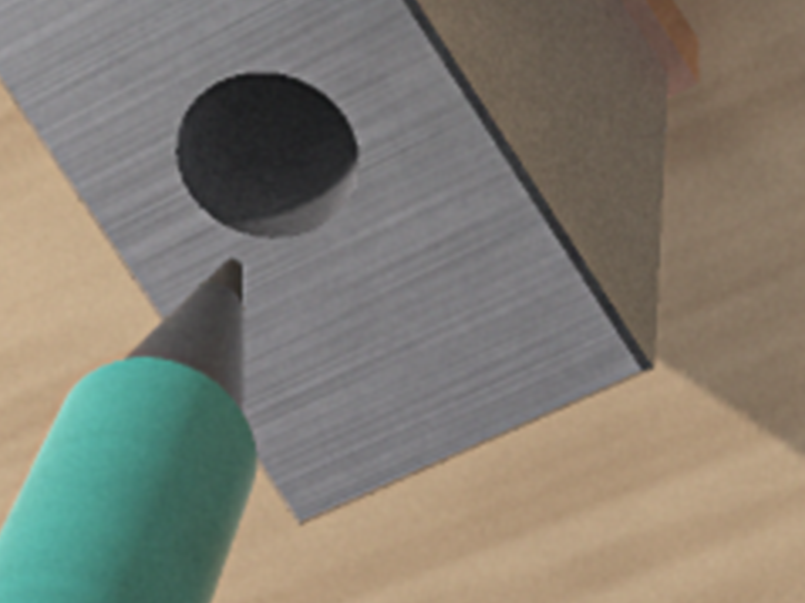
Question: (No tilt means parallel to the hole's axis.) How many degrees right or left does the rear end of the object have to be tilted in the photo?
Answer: 2.7° right.
